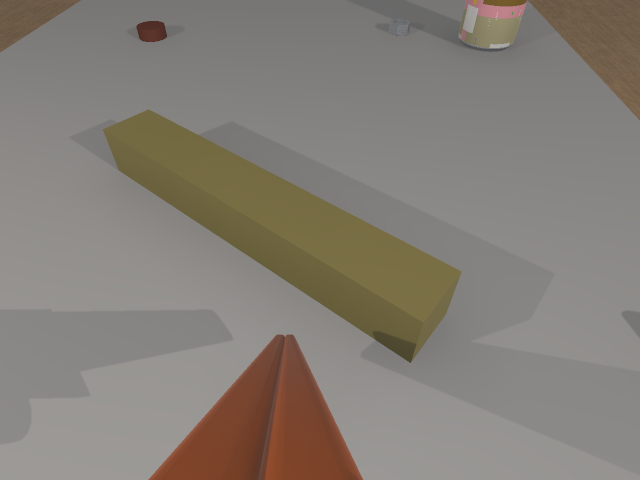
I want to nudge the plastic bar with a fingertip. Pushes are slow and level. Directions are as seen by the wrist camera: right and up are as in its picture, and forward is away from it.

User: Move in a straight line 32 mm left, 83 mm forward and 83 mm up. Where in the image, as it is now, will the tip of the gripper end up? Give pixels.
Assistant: [240, 159]

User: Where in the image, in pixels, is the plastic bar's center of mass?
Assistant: [252, 210]

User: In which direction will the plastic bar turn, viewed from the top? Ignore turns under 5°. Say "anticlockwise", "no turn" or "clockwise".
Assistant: no turn

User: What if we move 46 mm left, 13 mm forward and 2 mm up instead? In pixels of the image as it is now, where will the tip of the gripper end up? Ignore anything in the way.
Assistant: [171, 332]

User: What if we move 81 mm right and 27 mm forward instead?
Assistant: [481, 330]

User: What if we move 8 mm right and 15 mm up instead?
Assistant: [306, 306]

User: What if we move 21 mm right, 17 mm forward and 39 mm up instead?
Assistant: [341, 239]

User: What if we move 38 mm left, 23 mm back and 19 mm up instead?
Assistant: [154, 302]

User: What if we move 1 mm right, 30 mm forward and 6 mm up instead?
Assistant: [293, 315]
